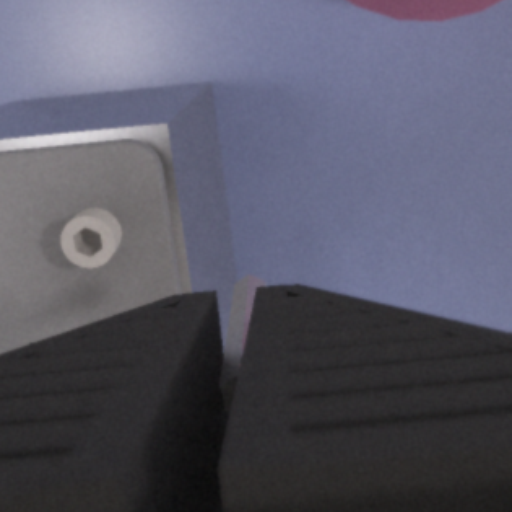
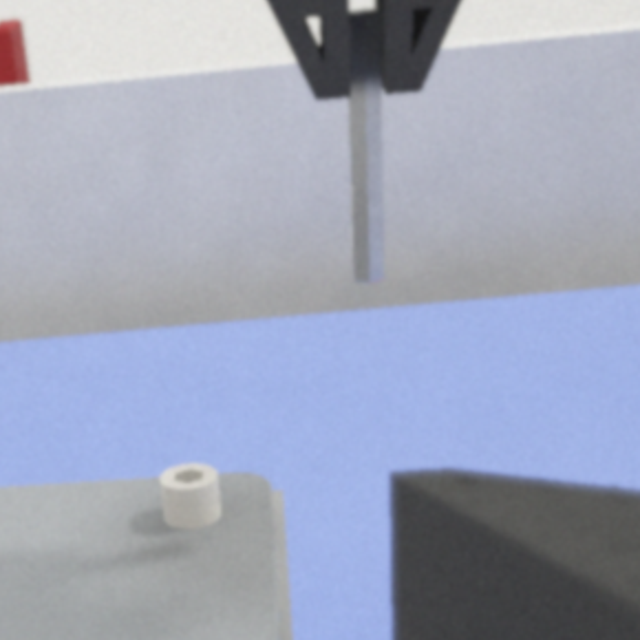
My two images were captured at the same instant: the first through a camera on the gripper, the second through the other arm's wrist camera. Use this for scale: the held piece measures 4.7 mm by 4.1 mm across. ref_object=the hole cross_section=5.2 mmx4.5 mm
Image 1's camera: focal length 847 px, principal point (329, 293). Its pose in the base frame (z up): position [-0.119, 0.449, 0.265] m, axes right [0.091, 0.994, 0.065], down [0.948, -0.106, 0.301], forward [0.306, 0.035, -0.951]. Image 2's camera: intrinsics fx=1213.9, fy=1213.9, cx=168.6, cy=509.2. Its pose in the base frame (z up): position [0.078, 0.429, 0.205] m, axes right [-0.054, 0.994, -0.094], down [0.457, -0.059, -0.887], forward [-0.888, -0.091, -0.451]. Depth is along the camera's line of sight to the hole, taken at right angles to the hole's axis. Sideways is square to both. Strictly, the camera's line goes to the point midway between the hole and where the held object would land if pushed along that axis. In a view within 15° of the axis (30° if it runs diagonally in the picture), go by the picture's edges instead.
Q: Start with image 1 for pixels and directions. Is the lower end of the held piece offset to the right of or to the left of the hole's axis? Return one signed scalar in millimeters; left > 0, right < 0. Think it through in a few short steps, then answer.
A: Tip at (250, 290), hole at (87, 242)
Gap along the axis ≈ 29.2 mm
Pushed straight in, it lands at (254, 238)
Its miss has a component of 149.8 px right
Scale that way ≈ 6.13 px/mm
Offset = 149.8 / 6.13 = 24.4 mm
Final answer: -24.4
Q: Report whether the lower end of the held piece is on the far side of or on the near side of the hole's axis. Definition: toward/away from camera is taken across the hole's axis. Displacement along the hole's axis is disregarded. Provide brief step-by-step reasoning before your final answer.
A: Image 1: tip at (250, 290), hole at (87, 242)
Image 2: tip at (368, 279), hole at (188, 476)
Let g be the gap along the axis, d the offset away from image 1's camera, and s the offset to the right in image 1
s ≈ 24.4 mm
In image 1 it looks -8.5 mm out along the axis: 0.32 g + 0.91 d - 0.25 s = -8.5
In image 2 it looks 24.5 mm out along the axis: 0.9 g - 0.34 d - 0.26 s = 24.5
Solving: g = 29.4 mm, d = -13.0 mm
Final answer: Near side
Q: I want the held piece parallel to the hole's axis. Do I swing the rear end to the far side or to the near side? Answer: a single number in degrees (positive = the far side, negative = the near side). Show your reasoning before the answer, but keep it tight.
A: Tip at (250, 290)
10 mm back along its center line: (248, 314)
If it were straight, that would be at (248, 314)
The difference has a component of 0.2 px to the far side
At about 7.77 px/mm, that's 0.2 / 7.77 = 0.0 mm
Its rear end leans asin(0.0 / 10) = 0° that way
Final answer: 0
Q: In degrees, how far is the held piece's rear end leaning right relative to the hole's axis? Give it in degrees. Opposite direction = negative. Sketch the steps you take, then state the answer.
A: Tip at (250, 290)
10 mm back along its center line: (248, 314)
If it were straight, that would be at (248, 314)
The difference has a component of 0.1 px left
At about 8.09 px/mm, that's 0.1 / 8.09 = 0.0 mm
Its rear end leans asin(0.0 / 10) = 0° that way
Final answer: 0
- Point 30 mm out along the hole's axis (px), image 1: (40, 298)
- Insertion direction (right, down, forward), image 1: [-0.07, -0.30, 0.95]
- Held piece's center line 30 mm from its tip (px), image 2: (363, 47)
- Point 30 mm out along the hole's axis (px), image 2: (170, 283)
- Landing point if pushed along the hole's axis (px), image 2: (372, 471)
